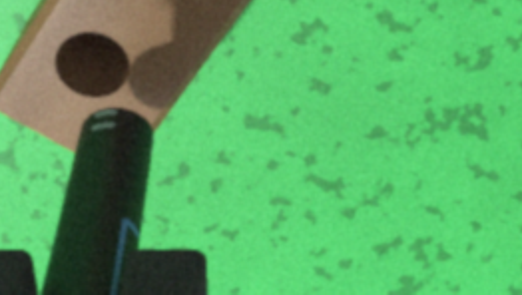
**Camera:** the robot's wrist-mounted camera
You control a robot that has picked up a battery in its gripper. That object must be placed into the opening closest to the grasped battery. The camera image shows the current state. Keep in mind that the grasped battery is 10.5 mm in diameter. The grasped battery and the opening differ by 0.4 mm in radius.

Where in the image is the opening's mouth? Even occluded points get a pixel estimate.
[92, 65]
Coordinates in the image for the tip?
[117, 132]
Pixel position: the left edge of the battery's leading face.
[83, 124]
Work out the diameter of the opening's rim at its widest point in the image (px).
76
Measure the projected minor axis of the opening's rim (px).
64
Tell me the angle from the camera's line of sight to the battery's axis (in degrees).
48
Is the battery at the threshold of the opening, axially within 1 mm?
no
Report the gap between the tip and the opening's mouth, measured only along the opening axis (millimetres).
8.3
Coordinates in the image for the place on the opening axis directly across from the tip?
[78, 99]
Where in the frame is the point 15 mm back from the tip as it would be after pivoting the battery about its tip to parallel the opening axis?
[93, 212]
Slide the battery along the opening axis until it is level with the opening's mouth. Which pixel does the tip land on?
[129, 96]
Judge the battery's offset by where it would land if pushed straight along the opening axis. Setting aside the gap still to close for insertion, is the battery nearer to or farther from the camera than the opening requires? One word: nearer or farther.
farther
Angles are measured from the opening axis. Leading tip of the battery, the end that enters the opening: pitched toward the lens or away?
Toward the lens
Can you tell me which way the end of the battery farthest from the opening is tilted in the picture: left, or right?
Right
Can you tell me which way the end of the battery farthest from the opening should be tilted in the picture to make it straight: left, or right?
Left
